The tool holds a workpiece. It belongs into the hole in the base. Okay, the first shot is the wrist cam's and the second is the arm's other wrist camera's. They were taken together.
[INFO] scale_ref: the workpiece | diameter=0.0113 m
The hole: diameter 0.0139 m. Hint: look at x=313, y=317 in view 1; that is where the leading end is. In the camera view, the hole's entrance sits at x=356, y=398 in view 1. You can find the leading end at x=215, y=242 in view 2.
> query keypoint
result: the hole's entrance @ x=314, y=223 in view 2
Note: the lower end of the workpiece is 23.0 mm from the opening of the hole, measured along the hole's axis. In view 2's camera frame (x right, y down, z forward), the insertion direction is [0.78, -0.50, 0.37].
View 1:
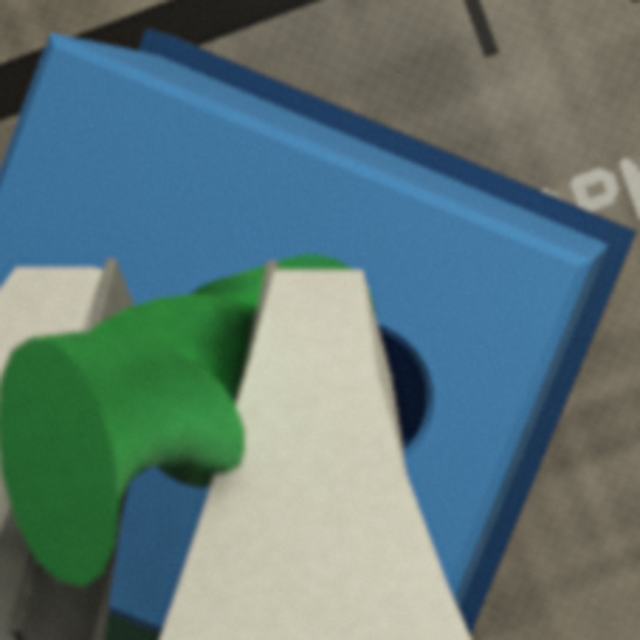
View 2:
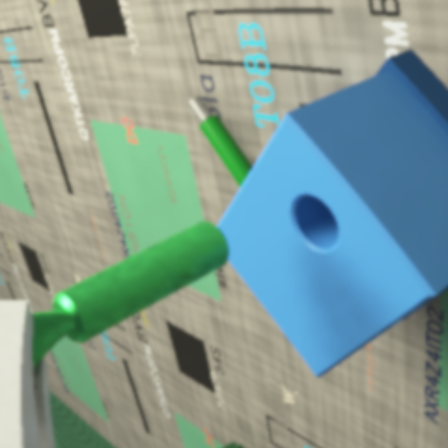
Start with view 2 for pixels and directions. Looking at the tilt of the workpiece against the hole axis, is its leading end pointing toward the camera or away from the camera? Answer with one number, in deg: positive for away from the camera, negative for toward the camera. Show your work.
Leading end at x=215, y=242
30 mm back along its center line: x=106, y=298
If it were straight, that would be at x=107, y=304
The difference has a component of 2.4 px toward the camera
At about 1.76 px/mm, that's 2.4 / 1.76 = 1.4 mm
Its tail end leans asin(1.4 / 30) = 3° that way, so its leading end points away from the camera
Answer: 3

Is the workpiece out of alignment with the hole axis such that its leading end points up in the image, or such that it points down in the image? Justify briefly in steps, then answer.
Leading end at x=215, y=242
30 mm back along its center line: x=106, y=298
If it were straight, that would be at x=107, y=304
The difference has a component of 5.1 px up in the image
At about 4.87 px/mm, that's 5.1 / 4.87 = 1.0 mm
Its tail end leans asin(1.0 / 30) = 2° that way, so its leading end points down in the image
Answer: down

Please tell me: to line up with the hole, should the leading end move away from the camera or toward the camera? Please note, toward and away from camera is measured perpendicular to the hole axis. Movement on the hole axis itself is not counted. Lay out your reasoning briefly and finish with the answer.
Leading end at x=215, y=242, hole at x=314, y=223
Gap along the axis ≈ 23.0 mm
Pushed straight in, it lands at x=285, y=203
Its miss has a component of 14.8 px away from the camera
Scale that way ≈ 2.61 px/mm
Offset = 14.8 / 2.61 = 5.7 mm
Answer: toward

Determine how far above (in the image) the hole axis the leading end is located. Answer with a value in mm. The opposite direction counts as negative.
7.8
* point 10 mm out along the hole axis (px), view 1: x=339, y=409
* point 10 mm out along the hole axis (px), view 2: x=285, y=241
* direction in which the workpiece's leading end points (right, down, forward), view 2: [0.78, -0.47, 0.41]
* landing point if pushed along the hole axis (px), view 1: x=355, y=300

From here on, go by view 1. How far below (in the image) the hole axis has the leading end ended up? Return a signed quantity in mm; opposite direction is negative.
-9.7

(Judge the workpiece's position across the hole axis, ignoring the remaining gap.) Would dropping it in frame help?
Yes

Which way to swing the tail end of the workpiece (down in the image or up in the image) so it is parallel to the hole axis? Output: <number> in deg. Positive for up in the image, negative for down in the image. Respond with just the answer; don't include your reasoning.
0
